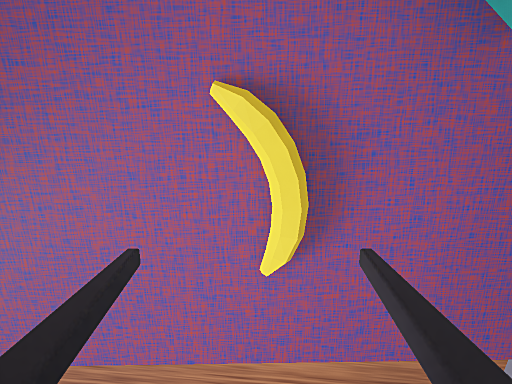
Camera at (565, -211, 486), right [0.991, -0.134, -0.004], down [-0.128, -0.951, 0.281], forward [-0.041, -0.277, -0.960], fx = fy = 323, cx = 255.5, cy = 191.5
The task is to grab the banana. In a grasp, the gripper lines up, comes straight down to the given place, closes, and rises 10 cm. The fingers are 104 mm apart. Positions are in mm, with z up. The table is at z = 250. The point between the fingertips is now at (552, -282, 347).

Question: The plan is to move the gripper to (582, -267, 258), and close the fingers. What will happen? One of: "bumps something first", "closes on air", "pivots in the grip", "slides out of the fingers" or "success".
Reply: success

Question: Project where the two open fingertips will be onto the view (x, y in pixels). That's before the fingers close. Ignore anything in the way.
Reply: (218, 174) and (362, 174)

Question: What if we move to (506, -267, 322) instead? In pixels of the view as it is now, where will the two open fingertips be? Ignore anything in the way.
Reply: (67, 219) and (258, 219)

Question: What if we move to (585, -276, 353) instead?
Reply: (205, 242) and (437, 242)

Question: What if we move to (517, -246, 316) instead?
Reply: (82, 177) and (275, 177)

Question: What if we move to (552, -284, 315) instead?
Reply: (160, 233) and (342, 233)

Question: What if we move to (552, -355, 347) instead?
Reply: (171, 378) and (365, 379)

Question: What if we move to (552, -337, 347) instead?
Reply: (164, 350) and (364, 350)

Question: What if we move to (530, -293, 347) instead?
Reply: (102, 282) and (316, 282)
